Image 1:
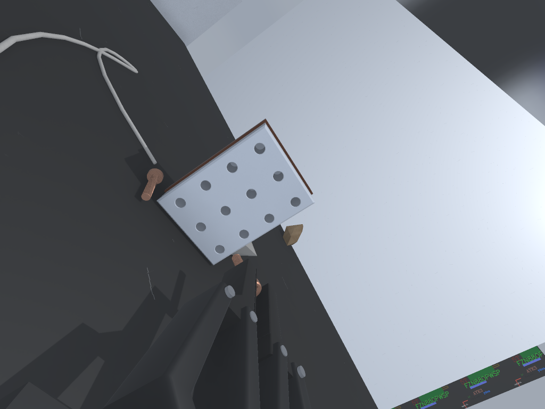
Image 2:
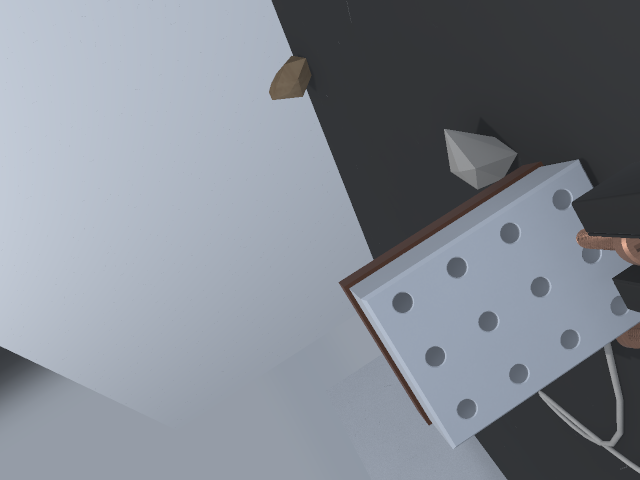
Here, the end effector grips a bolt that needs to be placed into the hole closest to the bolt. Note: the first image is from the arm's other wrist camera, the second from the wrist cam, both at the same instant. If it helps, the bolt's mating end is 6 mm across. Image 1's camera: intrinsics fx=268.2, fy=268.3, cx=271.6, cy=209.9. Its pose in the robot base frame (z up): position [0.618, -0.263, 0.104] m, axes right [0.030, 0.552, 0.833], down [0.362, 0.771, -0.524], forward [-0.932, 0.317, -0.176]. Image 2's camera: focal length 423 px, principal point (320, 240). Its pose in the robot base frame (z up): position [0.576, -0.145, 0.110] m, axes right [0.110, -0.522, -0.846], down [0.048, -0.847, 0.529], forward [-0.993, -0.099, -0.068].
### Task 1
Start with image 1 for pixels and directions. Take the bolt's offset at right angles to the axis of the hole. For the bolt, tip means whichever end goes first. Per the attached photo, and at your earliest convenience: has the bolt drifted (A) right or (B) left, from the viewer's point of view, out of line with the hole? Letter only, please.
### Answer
B
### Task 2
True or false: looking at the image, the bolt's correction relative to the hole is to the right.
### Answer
True
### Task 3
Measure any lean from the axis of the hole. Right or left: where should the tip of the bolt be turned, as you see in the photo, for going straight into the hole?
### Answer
right
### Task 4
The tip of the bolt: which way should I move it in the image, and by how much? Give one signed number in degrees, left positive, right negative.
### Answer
-19°
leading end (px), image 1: (236, 257)
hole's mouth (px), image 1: (243, 234)
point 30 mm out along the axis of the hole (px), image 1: (240, 254)
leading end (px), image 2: (587, 238)
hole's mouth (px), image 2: (510, 233)
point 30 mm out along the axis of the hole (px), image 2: (567, 236)
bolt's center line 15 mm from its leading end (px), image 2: (610, 238)
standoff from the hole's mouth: 35 mm
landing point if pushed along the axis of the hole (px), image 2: (517, 234)
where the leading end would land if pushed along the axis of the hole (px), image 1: (240, 234)
